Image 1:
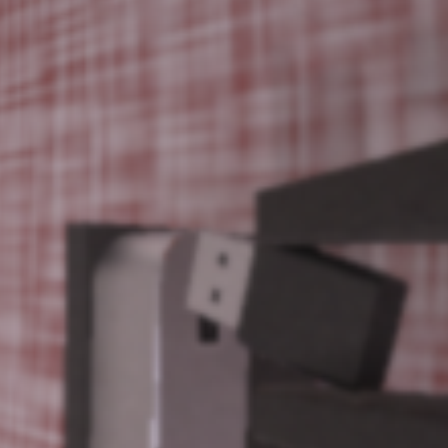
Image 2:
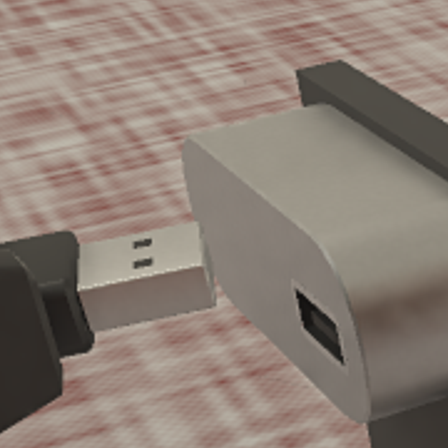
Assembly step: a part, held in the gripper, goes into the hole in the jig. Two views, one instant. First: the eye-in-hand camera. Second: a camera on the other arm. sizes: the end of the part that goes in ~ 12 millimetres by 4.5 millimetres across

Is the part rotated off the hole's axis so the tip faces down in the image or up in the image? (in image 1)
up
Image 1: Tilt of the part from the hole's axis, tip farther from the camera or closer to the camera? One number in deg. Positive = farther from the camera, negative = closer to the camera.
-2
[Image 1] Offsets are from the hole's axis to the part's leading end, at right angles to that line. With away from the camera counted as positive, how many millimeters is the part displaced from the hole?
-11.6 mm
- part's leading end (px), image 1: x=202, y=268
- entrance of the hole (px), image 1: x=208, y=306
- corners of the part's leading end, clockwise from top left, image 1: x=199, y=227, x=220, y=229, x=205, y=307, x=184, y=307
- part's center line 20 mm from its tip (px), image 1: x=303, y=306
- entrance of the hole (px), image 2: x=319, y=326
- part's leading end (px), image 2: x=208, y=262
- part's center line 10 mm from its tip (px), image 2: x=104, y=284
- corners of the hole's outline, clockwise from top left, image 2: x=294, y=286, x=336, y=323, x=345, y=367, x=303, y=328
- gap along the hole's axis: 11.0 mm
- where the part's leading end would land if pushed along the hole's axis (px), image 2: x=315, y=234
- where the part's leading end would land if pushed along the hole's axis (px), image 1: x=155, y=270
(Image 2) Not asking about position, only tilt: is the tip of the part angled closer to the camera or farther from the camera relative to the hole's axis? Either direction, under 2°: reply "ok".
closer
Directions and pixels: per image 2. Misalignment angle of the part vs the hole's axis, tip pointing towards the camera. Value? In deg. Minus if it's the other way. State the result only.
16
